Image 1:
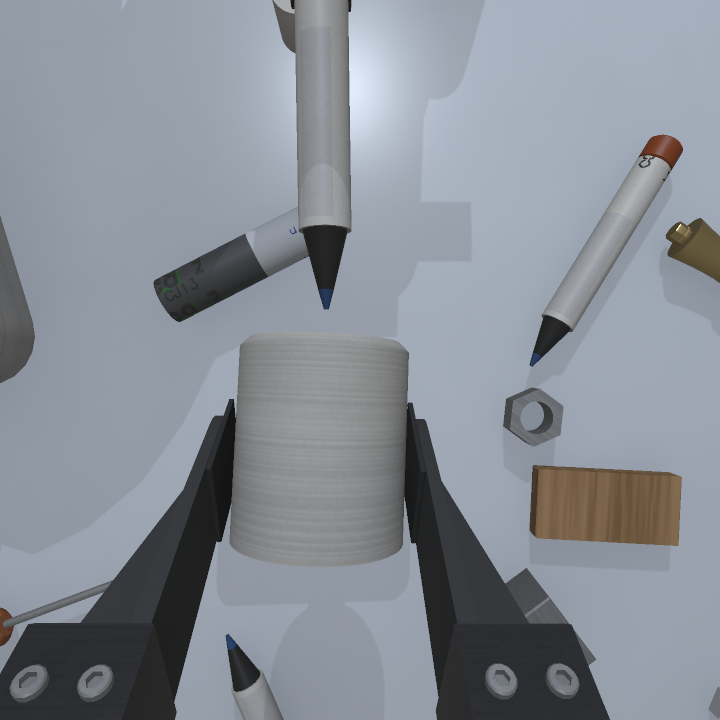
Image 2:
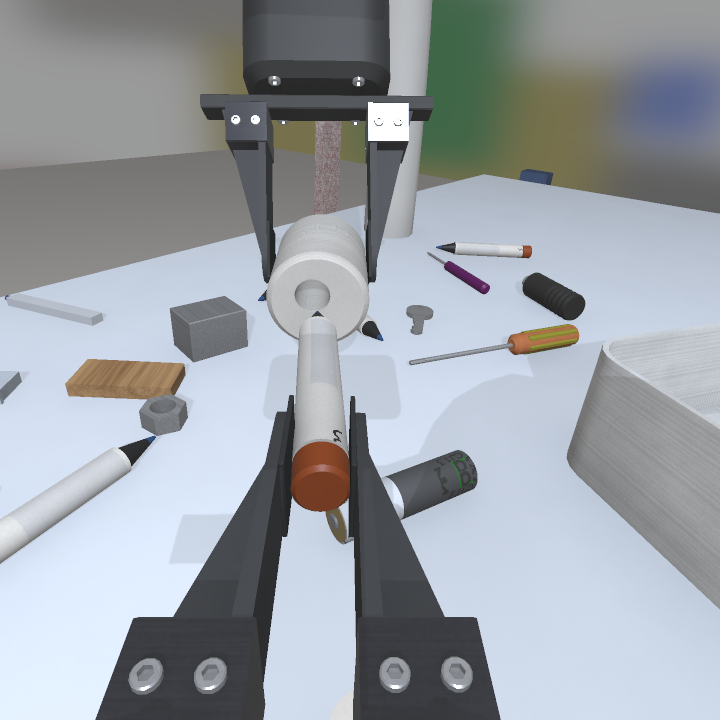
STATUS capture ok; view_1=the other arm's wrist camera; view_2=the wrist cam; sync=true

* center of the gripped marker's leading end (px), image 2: (317, 312)
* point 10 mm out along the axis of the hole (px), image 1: (335, 299)
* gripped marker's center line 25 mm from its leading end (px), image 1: (324, 207)
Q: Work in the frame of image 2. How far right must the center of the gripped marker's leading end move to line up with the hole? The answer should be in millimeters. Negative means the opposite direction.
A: -3
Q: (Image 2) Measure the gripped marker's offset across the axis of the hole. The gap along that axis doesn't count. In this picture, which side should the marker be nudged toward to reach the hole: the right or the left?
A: It should be nudged toward the left.
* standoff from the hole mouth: 8 mm
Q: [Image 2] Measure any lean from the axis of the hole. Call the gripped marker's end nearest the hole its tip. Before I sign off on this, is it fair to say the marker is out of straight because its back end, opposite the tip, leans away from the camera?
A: No
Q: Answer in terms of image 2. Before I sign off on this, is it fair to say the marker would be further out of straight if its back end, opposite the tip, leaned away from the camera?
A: No
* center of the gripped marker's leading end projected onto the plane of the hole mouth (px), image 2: (318, 303)
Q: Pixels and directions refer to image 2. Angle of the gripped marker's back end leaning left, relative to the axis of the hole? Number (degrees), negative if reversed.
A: -2
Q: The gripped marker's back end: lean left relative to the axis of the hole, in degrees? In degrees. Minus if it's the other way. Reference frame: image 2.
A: -2
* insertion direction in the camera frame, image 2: [-0.02, -0.54, 0.84]
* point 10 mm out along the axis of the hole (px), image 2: (311, 307)
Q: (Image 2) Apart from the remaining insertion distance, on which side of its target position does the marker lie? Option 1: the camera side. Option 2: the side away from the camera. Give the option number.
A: 2
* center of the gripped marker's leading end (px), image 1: (326, 309)
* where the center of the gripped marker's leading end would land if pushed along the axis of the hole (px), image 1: (324, 341)
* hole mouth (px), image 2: (312, 295)
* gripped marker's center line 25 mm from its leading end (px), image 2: (318, 340)
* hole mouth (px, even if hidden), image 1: (333, 340)
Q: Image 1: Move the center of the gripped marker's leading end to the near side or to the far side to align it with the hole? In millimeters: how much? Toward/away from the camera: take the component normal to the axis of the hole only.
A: 3 mm to the near side
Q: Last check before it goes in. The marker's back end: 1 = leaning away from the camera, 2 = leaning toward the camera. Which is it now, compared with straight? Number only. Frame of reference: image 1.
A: 2
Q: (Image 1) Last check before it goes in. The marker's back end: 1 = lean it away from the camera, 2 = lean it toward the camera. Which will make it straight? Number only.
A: 1
